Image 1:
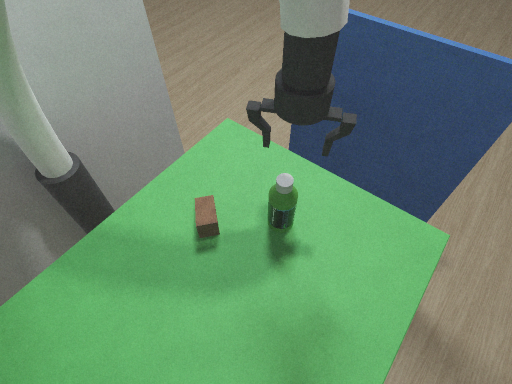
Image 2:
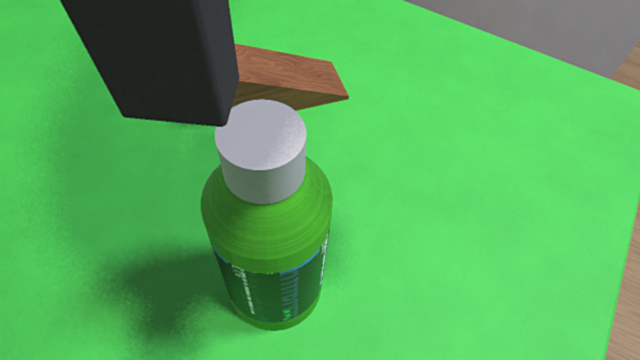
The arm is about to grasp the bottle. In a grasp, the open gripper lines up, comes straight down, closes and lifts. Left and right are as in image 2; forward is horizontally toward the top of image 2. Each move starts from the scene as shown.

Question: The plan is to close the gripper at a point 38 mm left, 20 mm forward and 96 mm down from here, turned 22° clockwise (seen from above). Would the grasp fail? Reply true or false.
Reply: true

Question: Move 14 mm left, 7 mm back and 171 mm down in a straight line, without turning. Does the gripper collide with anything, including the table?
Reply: Yes

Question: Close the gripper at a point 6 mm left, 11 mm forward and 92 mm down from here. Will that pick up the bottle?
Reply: Yes

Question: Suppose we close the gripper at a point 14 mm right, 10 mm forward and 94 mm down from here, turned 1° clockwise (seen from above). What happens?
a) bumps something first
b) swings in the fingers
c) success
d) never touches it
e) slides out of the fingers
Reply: e

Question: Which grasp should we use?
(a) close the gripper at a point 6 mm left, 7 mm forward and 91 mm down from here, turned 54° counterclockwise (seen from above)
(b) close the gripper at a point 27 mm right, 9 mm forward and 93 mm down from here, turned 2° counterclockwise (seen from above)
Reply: (a)

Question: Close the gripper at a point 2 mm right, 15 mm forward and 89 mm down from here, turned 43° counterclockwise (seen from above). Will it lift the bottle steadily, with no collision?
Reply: Yes.

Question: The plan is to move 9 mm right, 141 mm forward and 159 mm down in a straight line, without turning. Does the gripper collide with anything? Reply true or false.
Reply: true

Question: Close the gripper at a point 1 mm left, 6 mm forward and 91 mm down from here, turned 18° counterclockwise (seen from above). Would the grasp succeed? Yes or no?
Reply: Yes

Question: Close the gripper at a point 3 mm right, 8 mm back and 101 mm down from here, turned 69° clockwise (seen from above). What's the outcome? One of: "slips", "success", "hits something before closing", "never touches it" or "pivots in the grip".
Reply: slips

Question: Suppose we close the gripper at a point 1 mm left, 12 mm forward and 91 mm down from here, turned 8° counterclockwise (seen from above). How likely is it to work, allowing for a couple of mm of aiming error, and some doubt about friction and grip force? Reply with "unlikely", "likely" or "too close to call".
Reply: likely

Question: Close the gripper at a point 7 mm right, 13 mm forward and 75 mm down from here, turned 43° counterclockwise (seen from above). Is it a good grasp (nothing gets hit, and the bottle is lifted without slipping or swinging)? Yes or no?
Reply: Yes

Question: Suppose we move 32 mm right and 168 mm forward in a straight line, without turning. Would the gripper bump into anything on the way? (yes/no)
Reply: no
